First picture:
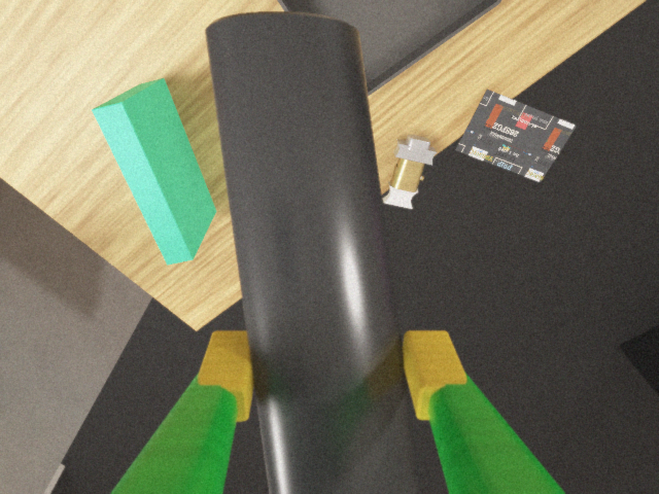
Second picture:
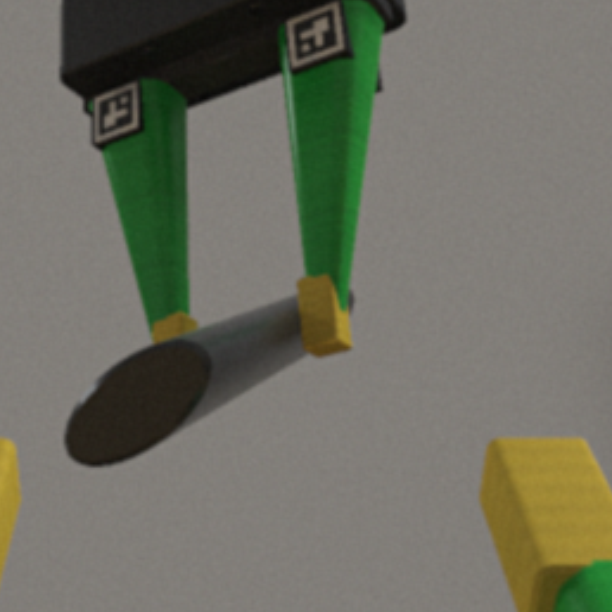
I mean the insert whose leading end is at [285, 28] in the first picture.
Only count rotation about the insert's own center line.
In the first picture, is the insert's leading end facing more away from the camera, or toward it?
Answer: Away
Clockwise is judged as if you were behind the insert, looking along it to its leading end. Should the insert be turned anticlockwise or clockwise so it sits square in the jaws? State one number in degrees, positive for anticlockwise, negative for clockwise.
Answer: 20
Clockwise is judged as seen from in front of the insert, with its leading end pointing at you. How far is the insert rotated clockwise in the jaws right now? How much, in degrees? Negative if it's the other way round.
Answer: -20
